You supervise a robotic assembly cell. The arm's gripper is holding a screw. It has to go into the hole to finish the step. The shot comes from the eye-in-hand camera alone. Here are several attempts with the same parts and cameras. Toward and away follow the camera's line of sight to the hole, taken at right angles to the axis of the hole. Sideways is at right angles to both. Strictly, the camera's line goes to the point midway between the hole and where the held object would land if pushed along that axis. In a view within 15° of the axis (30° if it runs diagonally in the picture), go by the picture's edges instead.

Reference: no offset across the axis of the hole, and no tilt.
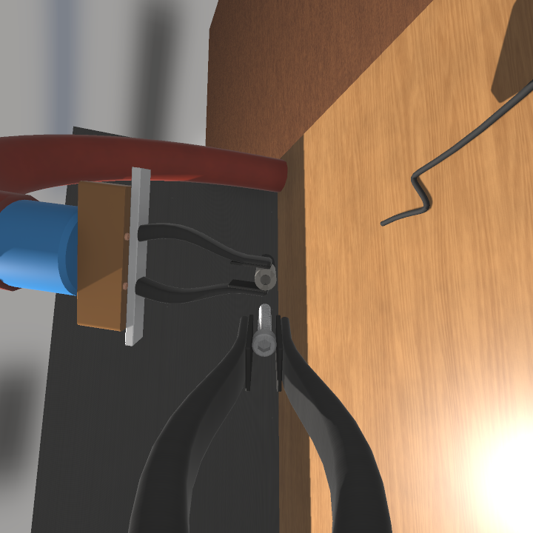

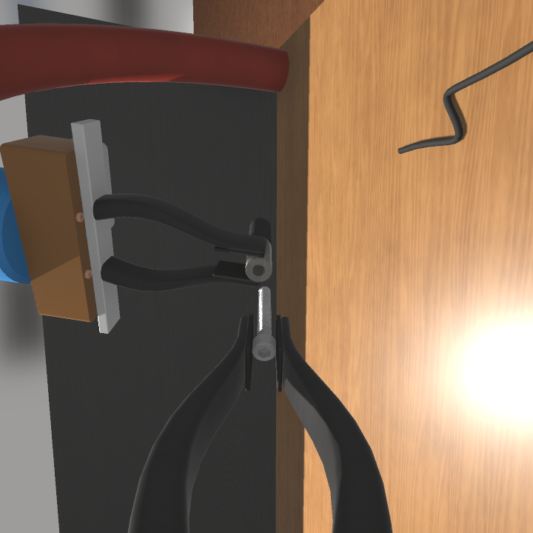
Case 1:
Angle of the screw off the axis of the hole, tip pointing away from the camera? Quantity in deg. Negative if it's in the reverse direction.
0

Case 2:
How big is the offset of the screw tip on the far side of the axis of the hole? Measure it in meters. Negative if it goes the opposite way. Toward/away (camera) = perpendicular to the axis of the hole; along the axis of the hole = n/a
0.000

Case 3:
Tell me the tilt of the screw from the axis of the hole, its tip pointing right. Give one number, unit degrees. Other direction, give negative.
0
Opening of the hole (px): [258, 270]
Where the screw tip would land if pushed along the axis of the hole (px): [264, 270]
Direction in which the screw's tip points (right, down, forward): [0.00, -0.48, 0.87]
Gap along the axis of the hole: 0.020 m

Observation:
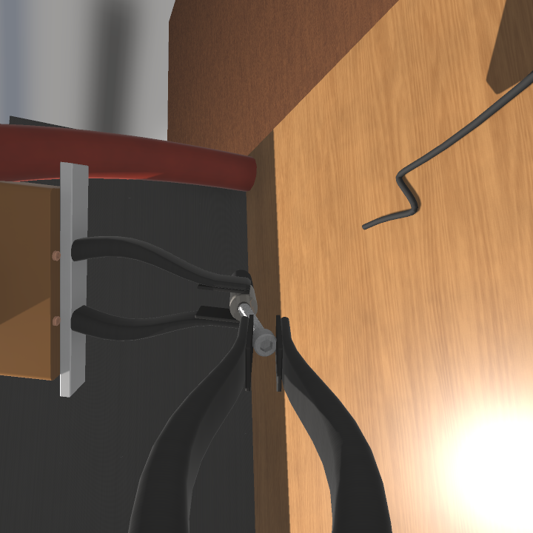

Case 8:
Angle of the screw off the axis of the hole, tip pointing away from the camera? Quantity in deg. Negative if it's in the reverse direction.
-1

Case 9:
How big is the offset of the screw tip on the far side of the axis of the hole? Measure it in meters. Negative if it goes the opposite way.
-0.002

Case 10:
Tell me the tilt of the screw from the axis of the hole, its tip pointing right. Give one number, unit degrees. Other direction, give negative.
-9
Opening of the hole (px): [243, 308]
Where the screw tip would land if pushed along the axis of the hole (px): [243, 303]
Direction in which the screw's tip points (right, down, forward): [-0.25, -0.21, 0.94]
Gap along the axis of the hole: 0.008 m

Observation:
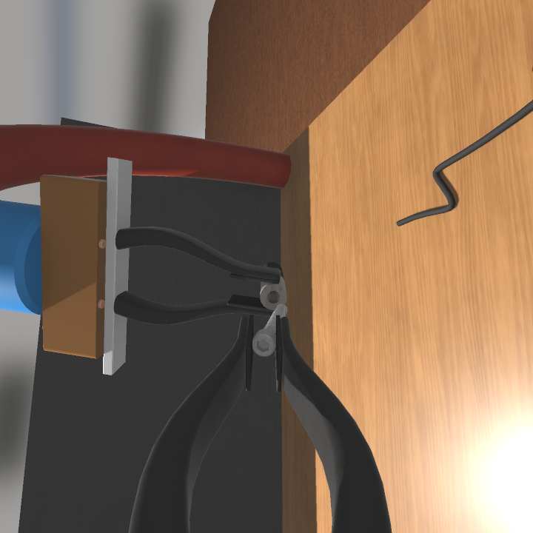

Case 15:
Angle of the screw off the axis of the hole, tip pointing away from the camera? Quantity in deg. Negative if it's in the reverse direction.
+1

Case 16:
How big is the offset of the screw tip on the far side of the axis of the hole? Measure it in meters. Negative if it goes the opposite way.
+0.002

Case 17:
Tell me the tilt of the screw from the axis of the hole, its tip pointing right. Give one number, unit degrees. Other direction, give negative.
+12
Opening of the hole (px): [273, 297]
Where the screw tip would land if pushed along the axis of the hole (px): [280, 299]
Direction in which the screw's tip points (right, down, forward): [0.21, -0.21, 0.96]
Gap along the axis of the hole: 0.015 m

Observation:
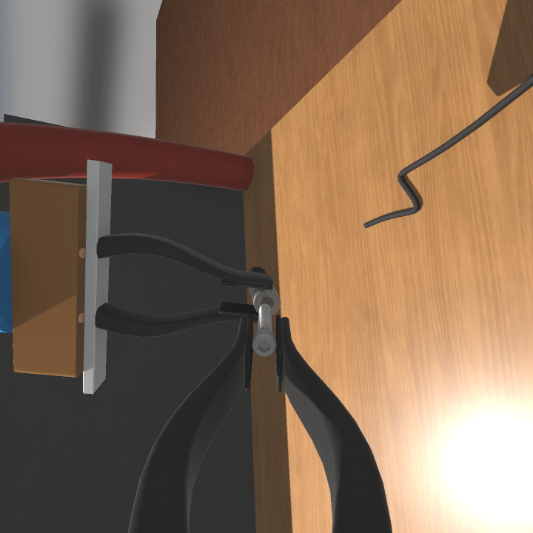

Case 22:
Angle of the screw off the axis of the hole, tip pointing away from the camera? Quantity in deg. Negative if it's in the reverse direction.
+3

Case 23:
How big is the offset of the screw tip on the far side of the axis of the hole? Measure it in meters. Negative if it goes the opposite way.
-0.001

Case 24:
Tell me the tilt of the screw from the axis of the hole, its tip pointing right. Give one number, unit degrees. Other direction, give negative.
+7
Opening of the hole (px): [267, 303]
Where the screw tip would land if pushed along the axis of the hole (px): [262, 302]
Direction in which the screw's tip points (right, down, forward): [0.00, -0.21, 0.98]
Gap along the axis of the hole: 0.011 m

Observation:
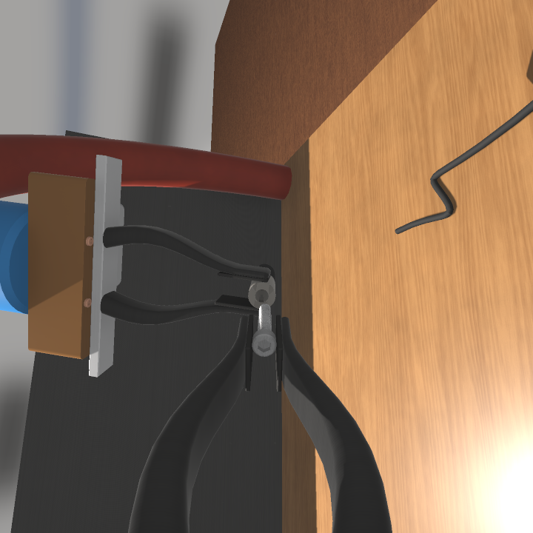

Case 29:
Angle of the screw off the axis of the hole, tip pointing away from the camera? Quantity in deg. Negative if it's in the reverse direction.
-2

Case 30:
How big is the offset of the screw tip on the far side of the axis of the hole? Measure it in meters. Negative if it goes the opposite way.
+0.004

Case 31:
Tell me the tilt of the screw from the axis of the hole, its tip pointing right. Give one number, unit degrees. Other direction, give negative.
-1
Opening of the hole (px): [261, 295]
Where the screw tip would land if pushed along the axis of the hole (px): [265, 303]
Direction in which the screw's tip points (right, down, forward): [0.00, -0.21, 0.98]

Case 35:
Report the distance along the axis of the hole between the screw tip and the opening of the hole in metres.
Unclear when looking along the axis: roughly 0.007 to 0.027 m. A side view would settle it.

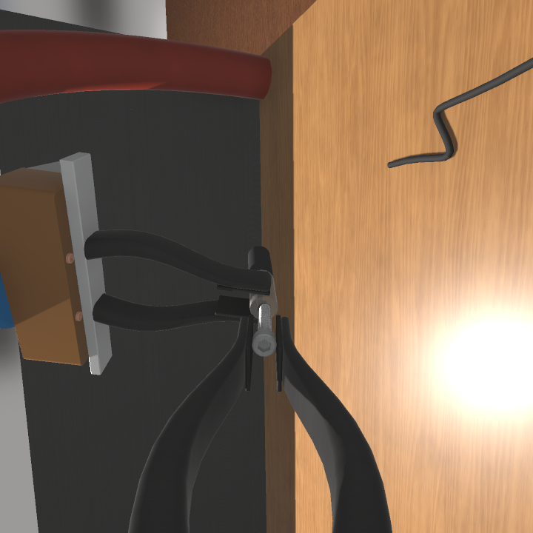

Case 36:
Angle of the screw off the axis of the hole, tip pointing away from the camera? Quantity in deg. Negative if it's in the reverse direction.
+18

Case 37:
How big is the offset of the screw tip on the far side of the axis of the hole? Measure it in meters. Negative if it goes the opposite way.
-0.003

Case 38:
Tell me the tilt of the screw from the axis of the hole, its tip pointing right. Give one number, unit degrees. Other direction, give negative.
+2
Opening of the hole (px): [264, 308]
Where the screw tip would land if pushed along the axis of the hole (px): [264, 304]
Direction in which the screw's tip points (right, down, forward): [0.00, -0.21, 0.98]
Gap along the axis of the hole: 0.004 m

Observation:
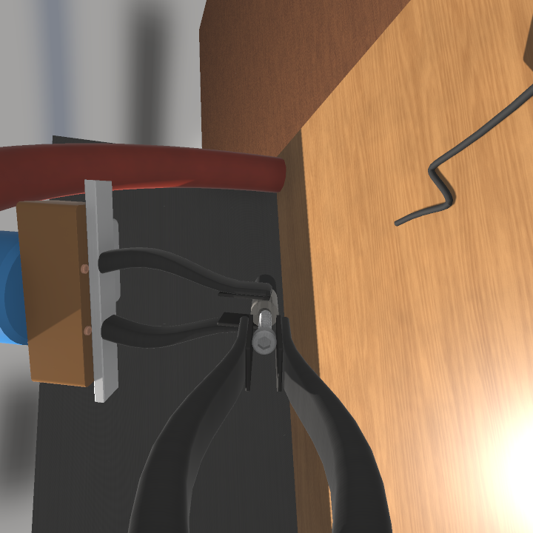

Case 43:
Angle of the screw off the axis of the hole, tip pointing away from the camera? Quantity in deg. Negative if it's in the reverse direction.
+6

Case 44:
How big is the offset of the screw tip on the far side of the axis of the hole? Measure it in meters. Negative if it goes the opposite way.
-0.001

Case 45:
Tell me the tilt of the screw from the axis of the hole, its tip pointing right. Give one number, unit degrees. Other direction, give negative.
0
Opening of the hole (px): [264, 314]
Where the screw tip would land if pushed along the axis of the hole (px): [265, 312]
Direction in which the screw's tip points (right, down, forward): [0.01, -0.10, 0.99]
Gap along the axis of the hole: 0.005 m
